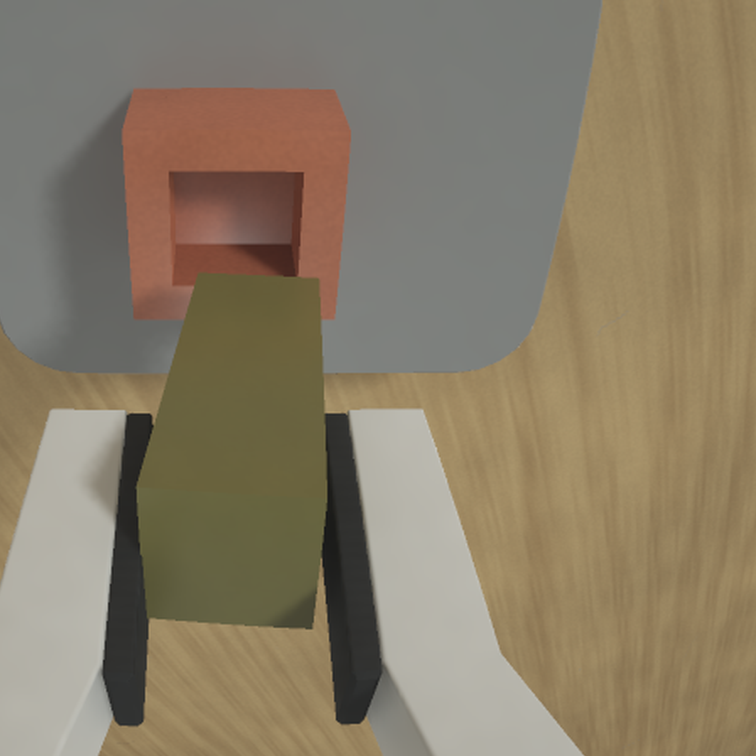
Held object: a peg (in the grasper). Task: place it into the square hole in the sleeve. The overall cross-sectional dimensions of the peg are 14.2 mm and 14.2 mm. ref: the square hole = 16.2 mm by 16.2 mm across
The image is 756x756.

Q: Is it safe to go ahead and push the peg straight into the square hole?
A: No. Swing the peg's back end 5 deg to the right and 9 deg away from the viewer, pivoting on its tip. Move the peg 0.0019 m to the left and 0.0087 m toward the viewer. Then guide it straight in.

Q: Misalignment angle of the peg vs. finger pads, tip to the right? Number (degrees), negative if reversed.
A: +5

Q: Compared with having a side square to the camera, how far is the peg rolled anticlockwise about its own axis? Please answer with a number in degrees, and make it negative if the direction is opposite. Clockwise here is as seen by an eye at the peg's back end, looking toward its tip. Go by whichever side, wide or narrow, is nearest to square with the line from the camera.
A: +4

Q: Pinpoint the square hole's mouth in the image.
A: [235, 230]

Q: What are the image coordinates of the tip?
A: [256, 329]

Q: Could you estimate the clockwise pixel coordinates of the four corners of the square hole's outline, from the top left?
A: [168, 171], [304, 171], [297, 285], [172, 285]

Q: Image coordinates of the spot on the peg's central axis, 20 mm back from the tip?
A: [246, 419]

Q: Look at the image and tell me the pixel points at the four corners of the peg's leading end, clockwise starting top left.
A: [198, 272], [319, 278], [312, 383], [198, 377]

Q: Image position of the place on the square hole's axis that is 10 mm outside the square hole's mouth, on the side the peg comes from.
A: [237, 272]

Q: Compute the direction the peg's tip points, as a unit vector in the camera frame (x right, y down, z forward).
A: [0.09, -0.46, 0.88]

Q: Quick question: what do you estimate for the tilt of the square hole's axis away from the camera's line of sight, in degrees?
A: 29 deg

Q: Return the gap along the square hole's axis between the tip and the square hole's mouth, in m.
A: 0.0091 m

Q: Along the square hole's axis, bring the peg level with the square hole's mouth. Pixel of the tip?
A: [254, 288]

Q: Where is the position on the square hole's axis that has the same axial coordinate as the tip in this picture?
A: [237, 268]

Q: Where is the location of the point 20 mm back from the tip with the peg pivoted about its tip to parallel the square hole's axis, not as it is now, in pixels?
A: [264, 443]
